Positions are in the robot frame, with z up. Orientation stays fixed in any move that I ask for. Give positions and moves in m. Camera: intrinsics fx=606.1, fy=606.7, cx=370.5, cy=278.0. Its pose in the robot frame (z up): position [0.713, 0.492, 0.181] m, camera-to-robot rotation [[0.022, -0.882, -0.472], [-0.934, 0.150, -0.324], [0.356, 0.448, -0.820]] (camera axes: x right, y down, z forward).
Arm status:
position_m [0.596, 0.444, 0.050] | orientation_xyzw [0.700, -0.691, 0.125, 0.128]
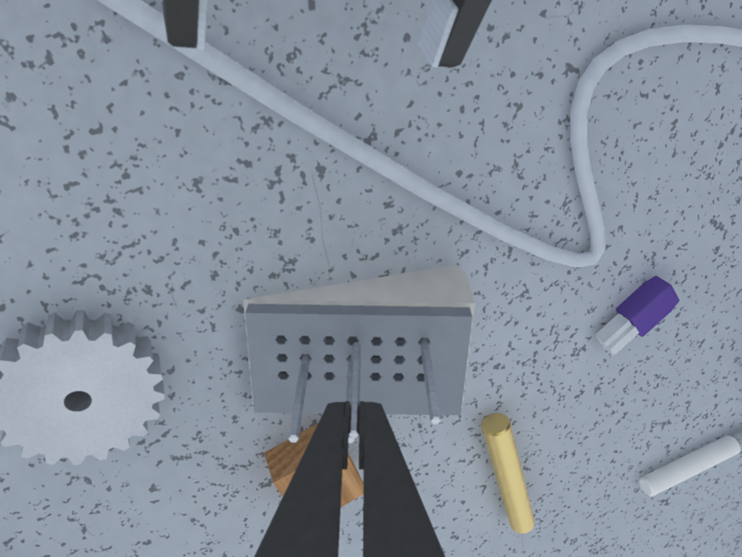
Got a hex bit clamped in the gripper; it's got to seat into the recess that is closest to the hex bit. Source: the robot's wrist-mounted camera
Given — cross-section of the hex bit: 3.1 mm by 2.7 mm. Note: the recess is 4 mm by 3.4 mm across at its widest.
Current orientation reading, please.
[0.700, -0.691, 0.125, 0.128]
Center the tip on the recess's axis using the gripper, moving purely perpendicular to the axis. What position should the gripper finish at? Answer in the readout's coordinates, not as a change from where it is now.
[0.596, 0.445, 0.050]
